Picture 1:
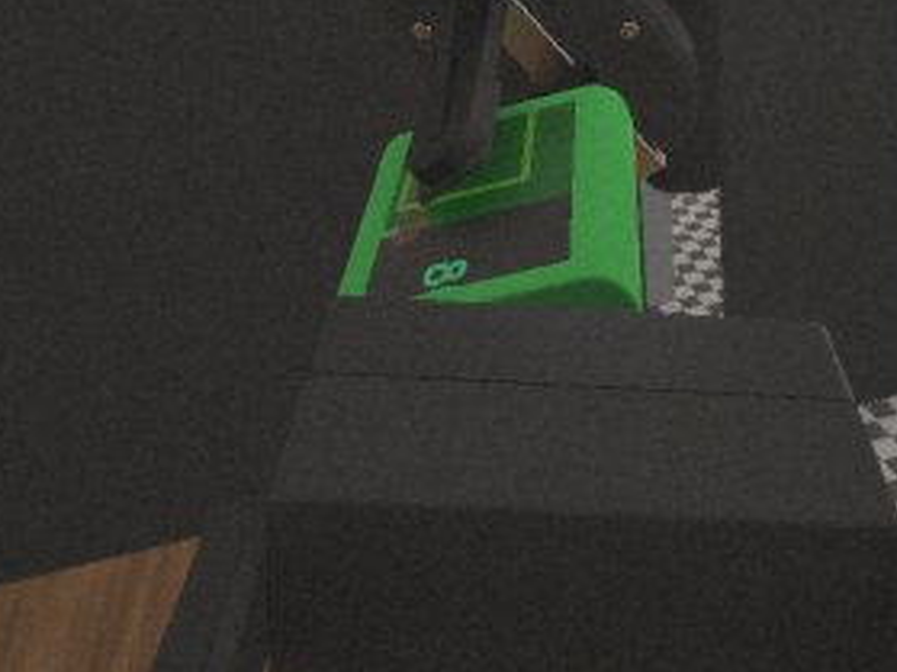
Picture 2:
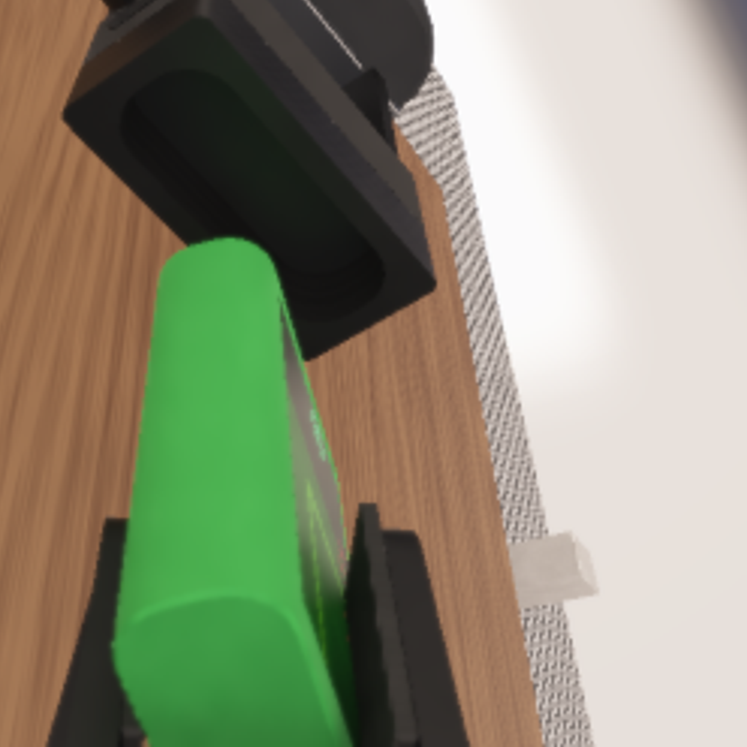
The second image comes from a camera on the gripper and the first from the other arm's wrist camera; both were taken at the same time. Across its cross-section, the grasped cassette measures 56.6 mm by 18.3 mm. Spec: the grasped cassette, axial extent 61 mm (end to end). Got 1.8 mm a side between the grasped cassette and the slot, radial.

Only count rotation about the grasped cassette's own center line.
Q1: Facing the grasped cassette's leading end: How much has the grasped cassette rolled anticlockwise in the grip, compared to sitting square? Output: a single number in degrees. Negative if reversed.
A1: -21
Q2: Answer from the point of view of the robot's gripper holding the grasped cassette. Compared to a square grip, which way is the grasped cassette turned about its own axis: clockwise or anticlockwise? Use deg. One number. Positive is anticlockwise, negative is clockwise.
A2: 21
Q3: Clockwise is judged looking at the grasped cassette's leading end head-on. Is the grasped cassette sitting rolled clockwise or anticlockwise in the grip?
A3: clockwise
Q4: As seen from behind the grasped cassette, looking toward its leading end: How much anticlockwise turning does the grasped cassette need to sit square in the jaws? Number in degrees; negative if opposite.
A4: -21
